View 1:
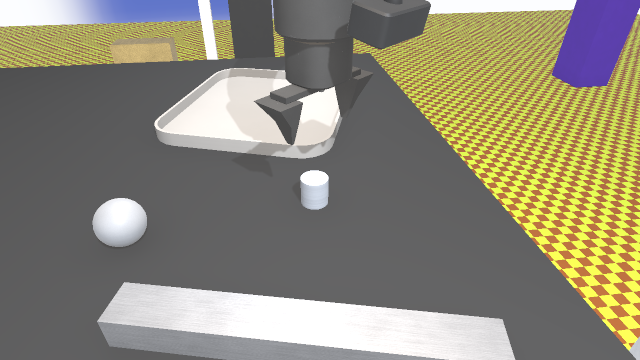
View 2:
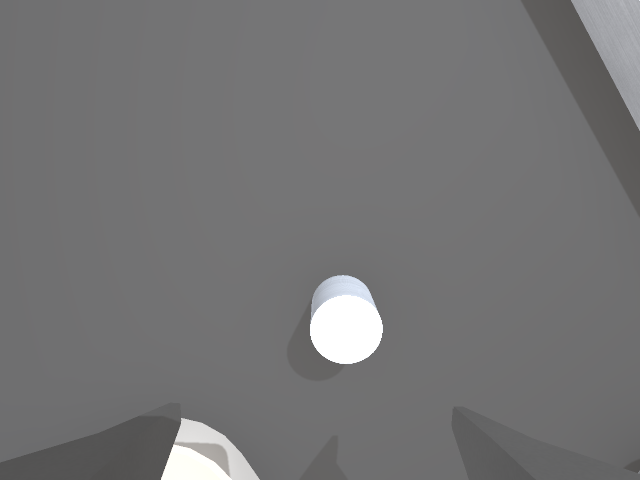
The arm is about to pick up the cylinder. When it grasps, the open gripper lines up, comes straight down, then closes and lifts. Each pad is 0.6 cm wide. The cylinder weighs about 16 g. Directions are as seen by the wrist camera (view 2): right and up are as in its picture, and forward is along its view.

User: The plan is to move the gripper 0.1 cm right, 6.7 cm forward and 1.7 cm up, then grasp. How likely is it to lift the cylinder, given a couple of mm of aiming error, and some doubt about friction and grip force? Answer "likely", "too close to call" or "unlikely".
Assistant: likely

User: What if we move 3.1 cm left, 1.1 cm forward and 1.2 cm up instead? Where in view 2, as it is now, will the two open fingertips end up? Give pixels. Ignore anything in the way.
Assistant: (89, 354) and (335, 357)

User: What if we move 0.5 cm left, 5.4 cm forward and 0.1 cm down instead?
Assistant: (216, 357) and (395, 359)

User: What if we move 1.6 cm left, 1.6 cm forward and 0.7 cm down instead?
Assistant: (147, 414) and (383, 417)

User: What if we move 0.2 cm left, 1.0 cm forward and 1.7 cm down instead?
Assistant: (186, 455) and (434, 458)
